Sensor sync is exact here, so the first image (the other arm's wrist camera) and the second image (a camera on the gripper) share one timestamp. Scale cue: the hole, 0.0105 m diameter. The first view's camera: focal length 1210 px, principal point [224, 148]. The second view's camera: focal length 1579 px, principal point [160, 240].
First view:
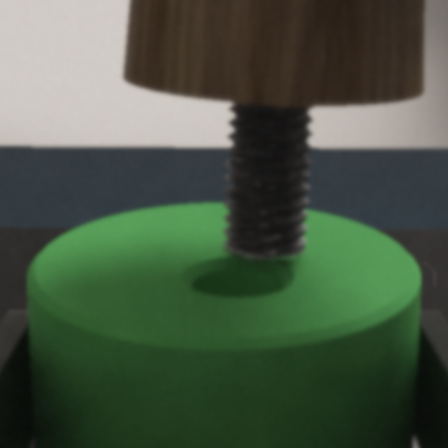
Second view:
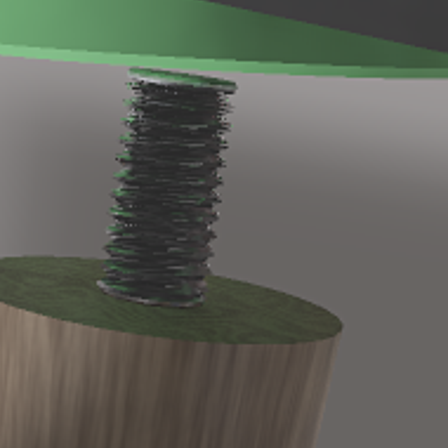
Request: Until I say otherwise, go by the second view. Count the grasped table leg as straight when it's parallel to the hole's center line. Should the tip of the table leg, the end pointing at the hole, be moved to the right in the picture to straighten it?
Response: No
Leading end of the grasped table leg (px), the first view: [263, 250]
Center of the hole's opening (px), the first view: [238, 276]
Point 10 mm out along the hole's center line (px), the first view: [238, 190]
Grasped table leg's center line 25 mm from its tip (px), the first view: [274, 34]
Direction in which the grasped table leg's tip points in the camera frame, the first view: [-0.04, 0.98, 0.19]
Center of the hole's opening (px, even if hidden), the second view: [254, 65]
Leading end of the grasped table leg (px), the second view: [183, 75]
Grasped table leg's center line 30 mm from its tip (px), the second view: [136, 409]
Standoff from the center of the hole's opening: 1.2 mm
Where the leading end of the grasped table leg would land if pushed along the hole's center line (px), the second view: [183, 61]
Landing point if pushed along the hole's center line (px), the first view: [263, 259]
